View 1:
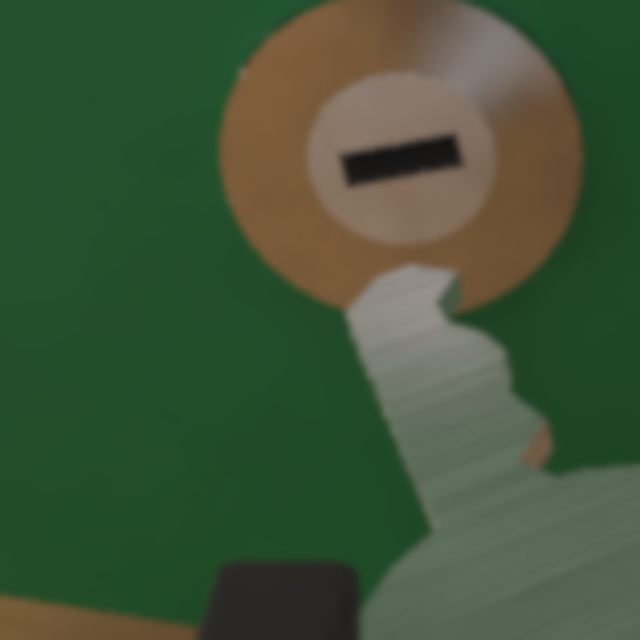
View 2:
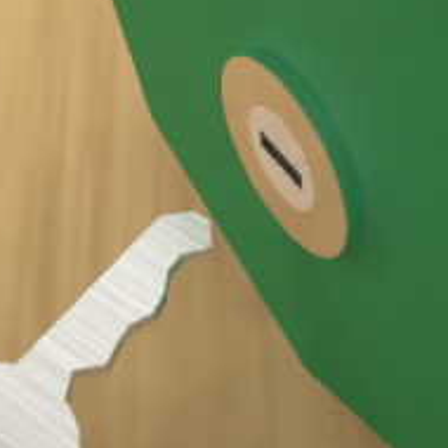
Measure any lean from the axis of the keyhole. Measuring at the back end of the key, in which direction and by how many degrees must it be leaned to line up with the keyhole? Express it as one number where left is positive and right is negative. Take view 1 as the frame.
+19°

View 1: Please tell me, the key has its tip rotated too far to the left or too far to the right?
Too far to the left.

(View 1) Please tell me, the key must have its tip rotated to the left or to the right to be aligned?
To the right.

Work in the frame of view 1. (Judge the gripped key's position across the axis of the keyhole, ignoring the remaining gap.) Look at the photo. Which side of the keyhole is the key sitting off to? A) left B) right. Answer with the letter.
B

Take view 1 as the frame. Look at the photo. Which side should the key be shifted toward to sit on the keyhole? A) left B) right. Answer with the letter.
A

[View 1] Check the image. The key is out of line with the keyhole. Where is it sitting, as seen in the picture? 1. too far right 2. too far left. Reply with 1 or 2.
1

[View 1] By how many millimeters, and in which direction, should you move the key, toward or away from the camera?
4 mm toward the camera

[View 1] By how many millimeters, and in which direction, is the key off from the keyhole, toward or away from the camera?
4 mm away from the camera

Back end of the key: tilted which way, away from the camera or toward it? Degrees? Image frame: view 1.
Toward the camera, 6°

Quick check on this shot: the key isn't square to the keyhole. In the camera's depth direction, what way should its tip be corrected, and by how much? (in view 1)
Toward the camera, 6°

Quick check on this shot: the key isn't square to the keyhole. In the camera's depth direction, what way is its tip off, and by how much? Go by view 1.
Away from the camera, 6°
